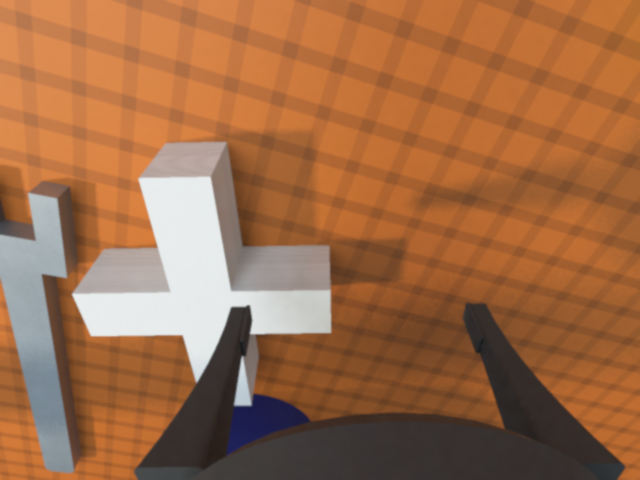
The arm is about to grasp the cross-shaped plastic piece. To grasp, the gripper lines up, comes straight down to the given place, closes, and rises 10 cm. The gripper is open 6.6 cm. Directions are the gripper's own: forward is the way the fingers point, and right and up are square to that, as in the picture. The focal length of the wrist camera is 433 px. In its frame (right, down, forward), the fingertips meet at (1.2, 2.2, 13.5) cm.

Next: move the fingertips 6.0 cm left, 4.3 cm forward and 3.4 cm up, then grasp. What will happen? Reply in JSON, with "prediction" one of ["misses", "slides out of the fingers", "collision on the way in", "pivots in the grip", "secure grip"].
{"prediction": "secure grip"}

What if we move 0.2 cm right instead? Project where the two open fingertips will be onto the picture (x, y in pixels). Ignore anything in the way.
(256, 312) and (469, 310)
